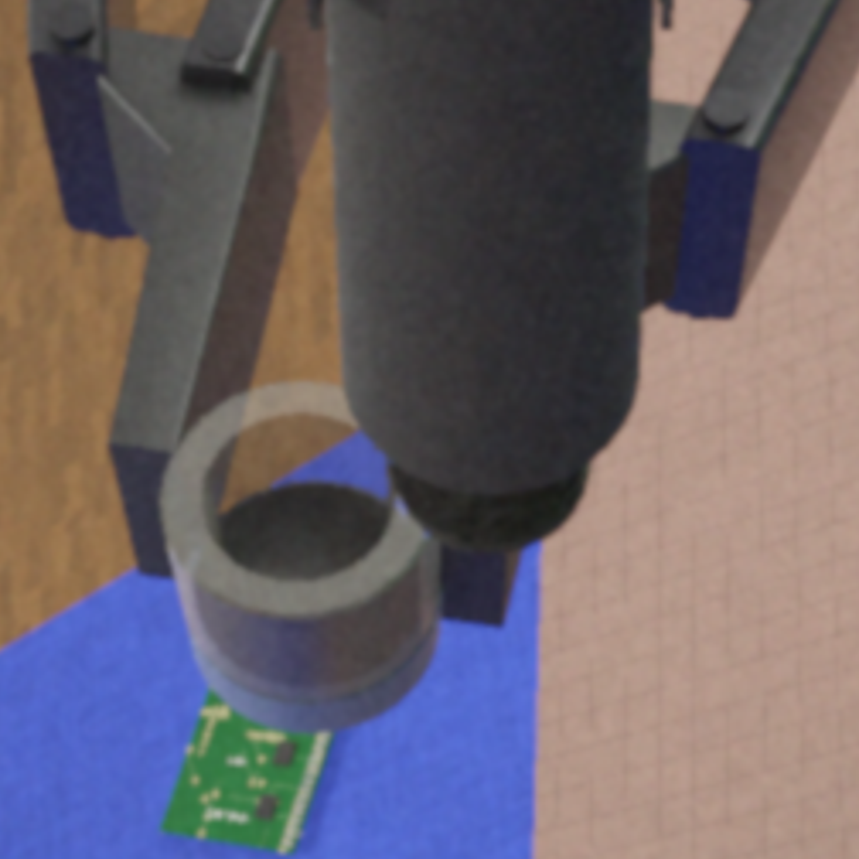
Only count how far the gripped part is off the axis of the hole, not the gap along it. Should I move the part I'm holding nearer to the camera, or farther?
I should move it farther.

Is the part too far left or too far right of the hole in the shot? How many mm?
Right, 16.1 mm
